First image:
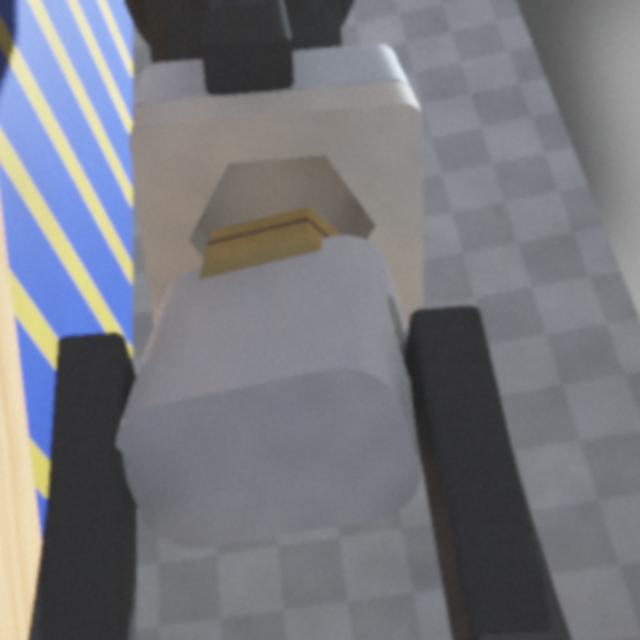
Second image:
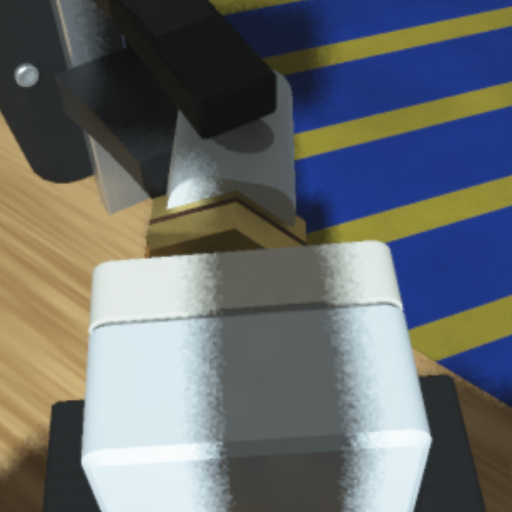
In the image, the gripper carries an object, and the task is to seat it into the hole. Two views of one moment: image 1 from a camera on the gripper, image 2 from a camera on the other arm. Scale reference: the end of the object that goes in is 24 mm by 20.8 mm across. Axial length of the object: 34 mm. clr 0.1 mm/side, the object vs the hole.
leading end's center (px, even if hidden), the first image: (285, 289)
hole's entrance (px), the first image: (281, 232)
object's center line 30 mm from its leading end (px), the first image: (268, 436)
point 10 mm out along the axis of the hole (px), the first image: (286, 272)
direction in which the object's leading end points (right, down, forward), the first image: [0.13, -0.40, 0.91]
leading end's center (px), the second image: (219, 291)
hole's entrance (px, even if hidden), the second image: (246, 345)
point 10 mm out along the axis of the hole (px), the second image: (241, 282)
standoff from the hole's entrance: 9.0 mm
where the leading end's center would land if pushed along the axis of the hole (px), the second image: (222, 348)
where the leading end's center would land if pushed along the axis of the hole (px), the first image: (280, 252)

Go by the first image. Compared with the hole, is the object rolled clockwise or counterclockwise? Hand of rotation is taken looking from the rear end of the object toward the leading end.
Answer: counterclockwise

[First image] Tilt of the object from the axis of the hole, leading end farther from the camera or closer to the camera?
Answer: farther

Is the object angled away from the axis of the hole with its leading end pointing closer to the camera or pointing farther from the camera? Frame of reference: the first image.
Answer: farther

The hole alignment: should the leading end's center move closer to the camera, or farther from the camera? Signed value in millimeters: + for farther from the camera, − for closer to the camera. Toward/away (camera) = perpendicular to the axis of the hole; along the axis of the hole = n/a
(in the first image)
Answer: -2.9

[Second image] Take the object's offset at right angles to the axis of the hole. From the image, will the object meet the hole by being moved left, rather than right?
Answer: No

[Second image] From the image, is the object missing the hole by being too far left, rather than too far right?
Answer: Yes
